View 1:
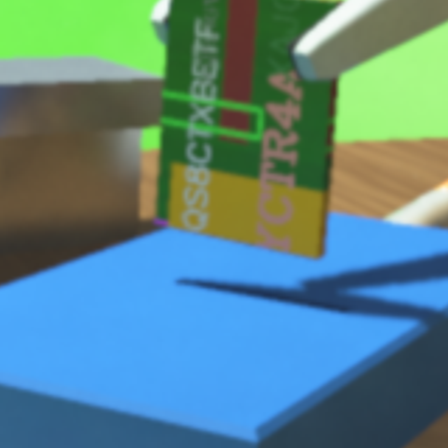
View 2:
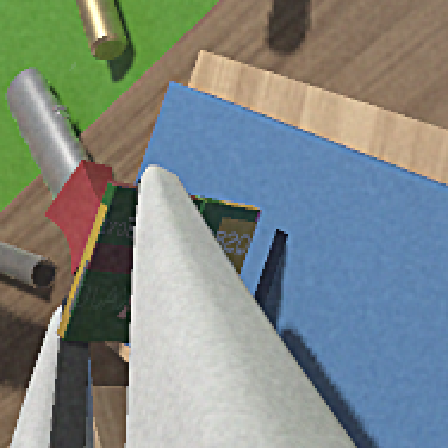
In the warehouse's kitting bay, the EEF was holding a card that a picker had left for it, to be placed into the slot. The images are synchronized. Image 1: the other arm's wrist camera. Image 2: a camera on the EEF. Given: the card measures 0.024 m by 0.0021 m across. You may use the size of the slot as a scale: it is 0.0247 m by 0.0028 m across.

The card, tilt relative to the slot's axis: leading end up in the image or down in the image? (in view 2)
Up
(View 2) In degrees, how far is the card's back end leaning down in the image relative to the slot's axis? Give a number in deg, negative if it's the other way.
2
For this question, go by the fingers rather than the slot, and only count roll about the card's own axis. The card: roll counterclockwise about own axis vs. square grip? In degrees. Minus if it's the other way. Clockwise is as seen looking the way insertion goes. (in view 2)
19
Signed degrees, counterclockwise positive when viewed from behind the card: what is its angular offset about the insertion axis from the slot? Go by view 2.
-2
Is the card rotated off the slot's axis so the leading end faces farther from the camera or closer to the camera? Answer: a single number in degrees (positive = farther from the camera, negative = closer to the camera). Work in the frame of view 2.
-1
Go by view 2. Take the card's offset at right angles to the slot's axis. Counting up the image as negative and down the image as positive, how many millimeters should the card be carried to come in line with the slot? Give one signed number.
+3.3 mm
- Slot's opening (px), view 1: [261, 295]
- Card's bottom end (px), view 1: [237, 240]
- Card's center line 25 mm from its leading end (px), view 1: [251, 44]
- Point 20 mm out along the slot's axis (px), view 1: [267, 139]
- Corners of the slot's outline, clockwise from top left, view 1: [172, 282], [183, 277], [354, 308], [344, 314]
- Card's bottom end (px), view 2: [235, 275]
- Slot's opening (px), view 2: [259, 299]
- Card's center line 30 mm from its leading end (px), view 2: [96, 261]
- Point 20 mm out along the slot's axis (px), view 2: [176, 288]
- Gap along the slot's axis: 6.8 mm
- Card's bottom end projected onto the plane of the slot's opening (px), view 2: [261, 279]
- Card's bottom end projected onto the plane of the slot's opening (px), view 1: [235, 293]
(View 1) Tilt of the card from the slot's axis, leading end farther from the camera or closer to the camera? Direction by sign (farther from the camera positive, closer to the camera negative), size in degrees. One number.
1
